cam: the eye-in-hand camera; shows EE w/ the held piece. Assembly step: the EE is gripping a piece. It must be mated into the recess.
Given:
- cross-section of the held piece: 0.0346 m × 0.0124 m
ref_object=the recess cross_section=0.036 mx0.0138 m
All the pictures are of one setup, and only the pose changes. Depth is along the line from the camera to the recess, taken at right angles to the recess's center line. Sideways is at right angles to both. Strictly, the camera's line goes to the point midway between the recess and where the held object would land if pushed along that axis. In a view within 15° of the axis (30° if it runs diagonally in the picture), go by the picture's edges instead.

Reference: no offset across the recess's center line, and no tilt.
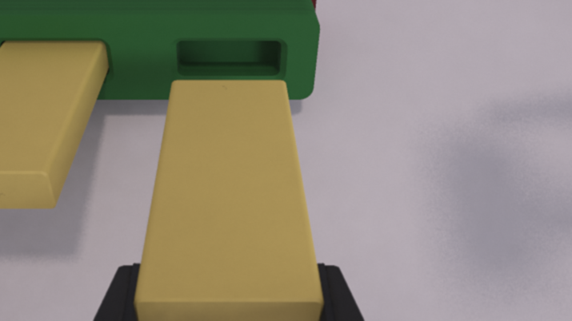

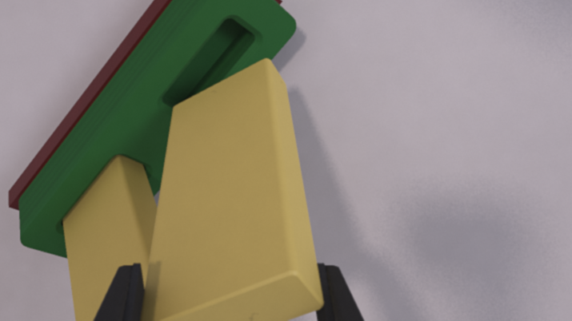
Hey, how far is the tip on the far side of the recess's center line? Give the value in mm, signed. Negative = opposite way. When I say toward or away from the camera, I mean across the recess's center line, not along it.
2.2

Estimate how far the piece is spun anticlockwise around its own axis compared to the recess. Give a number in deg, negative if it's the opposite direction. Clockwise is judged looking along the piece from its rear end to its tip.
-16

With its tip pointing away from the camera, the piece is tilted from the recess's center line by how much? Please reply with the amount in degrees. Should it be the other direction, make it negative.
10

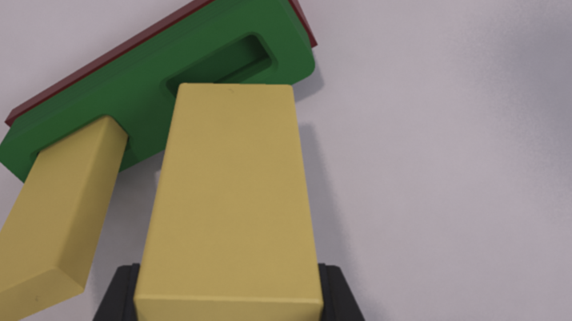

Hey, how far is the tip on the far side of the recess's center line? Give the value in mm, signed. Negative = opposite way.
-0.6

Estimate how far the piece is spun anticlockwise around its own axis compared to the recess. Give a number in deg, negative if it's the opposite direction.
-32

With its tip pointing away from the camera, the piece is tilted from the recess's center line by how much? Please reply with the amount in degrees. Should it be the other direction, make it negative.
1

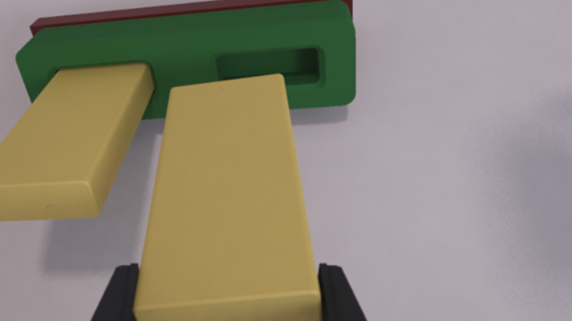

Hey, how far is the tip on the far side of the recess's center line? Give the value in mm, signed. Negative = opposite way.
-2.3

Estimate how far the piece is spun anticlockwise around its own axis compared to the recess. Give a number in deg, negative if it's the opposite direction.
1

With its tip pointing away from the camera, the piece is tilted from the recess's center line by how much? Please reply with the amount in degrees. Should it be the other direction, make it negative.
-3

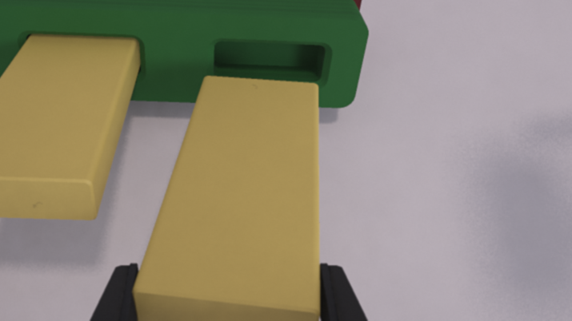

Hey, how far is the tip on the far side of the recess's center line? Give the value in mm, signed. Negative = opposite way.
2.5

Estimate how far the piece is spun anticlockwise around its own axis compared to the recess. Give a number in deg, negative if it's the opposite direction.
3
